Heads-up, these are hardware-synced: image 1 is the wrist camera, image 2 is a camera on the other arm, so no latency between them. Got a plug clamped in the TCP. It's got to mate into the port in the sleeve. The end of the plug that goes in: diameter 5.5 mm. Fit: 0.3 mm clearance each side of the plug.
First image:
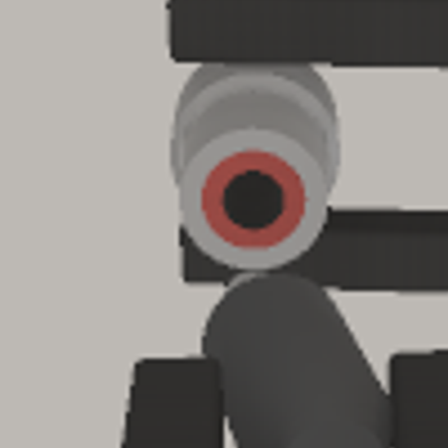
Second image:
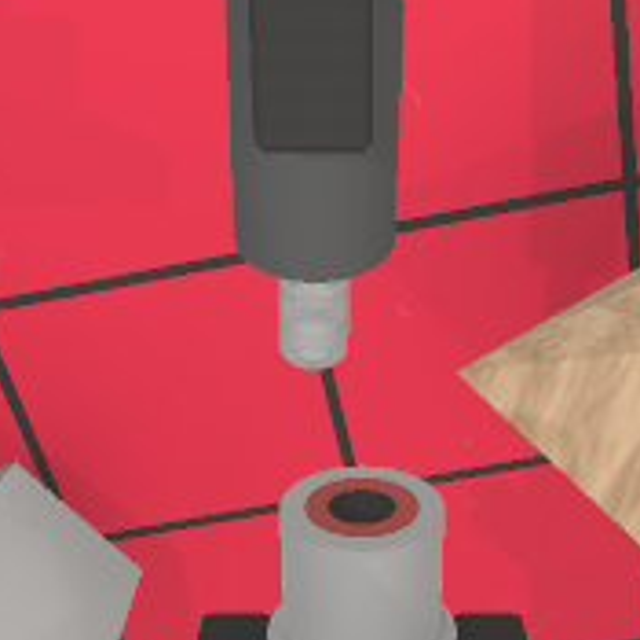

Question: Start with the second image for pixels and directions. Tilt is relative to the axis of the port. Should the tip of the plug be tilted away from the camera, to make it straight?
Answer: No
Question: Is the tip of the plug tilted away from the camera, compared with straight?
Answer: Yes
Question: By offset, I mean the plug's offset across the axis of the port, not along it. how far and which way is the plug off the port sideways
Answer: 4 mm left
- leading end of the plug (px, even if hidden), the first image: (252, 295)
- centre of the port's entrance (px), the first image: (253, 200)
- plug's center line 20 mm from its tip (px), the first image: (293, 383)
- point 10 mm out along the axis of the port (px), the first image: (252, 238)
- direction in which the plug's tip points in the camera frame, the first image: [-0.18, -0.42, 0.89]
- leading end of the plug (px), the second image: (314, 356)
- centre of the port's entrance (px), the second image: (362, 506)
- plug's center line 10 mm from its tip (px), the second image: (314, 248)
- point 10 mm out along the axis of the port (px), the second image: (362, 402)
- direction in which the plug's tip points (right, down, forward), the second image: [-0.02, 0.69, 0.73]
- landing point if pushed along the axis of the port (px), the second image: (316, 506)
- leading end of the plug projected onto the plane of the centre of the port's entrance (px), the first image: (253, 238)
